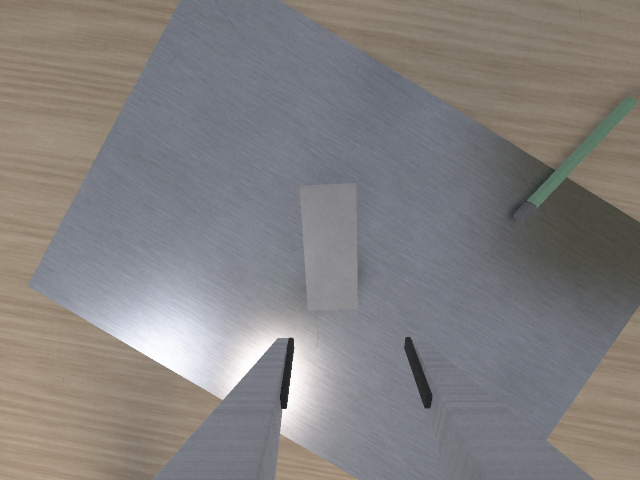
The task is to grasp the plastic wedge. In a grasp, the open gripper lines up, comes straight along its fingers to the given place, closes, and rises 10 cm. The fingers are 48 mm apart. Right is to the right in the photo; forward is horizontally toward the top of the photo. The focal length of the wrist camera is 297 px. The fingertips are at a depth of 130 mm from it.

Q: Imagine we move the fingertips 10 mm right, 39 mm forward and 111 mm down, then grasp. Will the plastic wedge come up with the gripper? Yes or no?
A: No

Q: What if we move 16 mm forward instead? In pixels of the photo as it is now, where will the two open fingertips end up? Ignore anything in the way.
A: (293, 305) and (405, 305)

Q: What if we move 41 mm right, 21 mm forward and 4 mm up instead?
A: (391, 297) and (507, 296)

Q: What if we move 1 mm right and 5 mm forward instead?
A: (295, 330) and (405, 329)

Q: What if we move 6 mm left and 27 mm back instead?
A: (280, 401) and (389, 401)
